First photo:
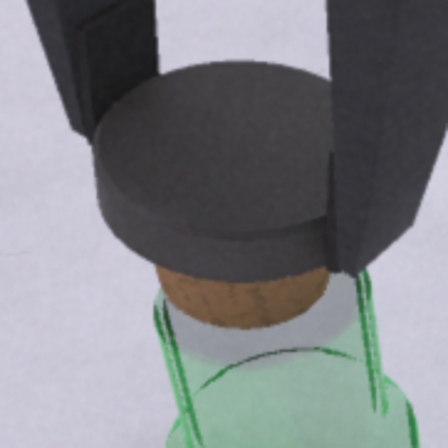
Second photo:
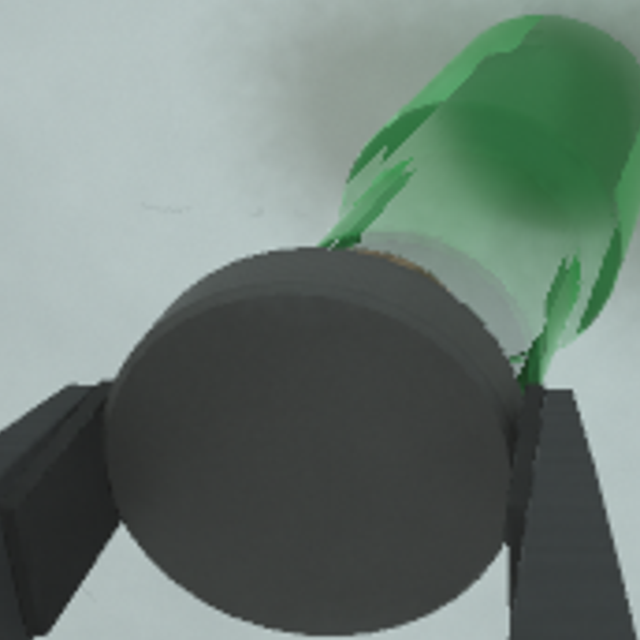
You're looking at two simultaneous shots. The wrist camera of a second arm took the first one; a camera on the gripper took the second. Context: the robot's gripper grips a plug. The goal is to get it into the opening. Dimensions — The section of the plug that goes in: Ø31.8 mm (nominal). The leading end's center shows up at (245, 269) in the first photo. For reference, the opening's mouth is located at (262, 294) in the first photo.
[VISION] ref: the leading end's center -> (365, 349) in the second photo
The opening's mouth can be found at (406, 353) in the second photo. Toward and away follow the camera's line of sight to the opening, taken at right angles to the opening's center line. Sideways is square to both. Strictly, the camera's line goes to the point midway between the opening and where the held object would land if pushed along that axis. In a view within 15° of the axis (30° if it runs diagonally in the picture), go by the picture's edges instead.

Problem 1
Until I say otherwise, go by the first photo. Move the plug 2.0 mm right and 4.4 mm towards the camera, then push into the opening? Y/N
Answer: No. Tilt the plug's rear end 8° left and 5° away from the camera, pivoting on its leading end. Then make that move, and push it straight in.
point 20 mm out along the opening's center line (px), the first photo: (242, 196)
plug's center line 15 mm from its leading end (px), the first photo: (243, 199)
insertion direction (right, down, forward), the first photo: [0.06, 0.75, 0.66]
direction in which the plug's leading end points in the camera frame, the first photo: [-0.09, 0.71, 0.69]
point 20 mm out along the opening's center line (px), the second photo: (348, 446)
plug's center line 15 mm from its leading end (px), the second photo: (337, 413)
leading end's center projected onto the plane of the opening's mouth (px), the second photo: (371, 339)
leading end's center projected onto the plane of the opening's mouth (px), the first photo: (247, 280)
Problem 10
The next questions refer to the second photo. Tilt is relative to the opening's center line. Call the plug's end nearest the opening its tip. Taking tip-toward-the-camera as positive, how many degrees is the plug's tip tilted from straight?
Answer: -7 degrees
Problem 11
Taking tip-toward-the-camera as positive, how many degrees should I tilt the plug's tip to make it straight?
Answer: 7 degrees
